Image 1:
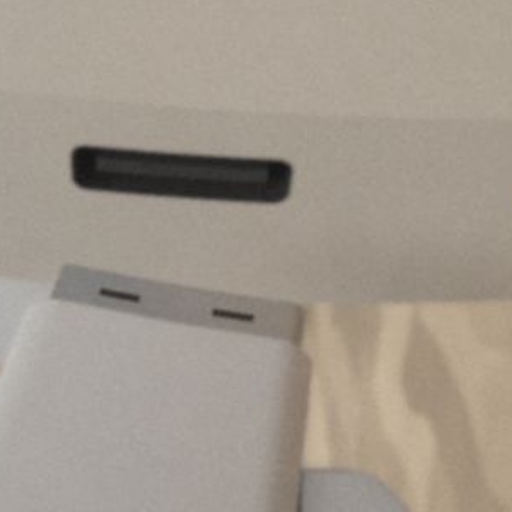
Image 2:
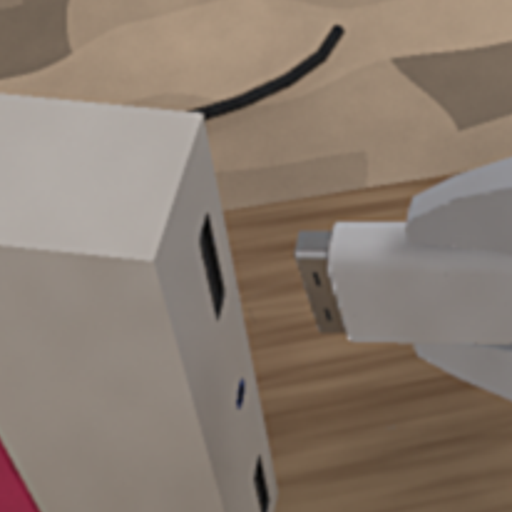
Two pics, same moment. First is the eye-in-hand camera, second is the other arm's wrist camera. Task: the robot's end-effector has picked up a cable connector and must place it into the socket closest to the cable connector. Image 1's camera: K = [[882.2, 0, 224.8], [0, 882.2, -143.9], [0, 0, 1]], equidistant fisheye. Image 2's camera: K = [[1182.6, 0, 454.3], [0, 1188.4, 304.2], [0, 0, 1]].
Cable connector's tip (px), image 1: [180, 303]
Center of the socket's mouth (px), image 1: [180, 176]
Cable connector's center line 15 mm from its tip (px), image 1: [147, 427]
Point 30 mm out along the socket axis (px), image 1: [160, 397]
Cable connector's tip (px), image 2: [310, 283]
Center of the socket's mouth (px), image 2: [212, 268]
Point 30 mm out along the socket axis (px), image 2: [372, 284]
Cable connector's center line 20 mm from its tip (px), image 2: [416, 284]
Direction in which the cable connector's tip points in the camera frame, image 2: [-0.99, -0.01, 0.14]
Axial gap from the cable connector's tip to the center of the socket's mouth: 18.3 mm
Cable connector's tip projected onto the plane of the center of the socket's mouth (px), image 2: [213, 273]
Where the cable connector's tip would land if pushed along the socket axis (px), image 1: [190, 179]
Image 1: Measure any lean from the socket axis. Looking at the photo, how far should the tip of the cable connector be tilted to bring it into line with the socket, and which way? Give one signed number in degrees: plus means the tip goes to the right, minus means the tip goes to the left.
-8°
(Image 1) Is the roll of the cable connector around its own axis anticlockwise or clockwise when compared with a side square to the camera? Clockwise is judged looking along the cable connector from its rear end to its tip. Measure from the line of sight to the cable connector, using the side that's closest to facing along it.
Anticlockwise
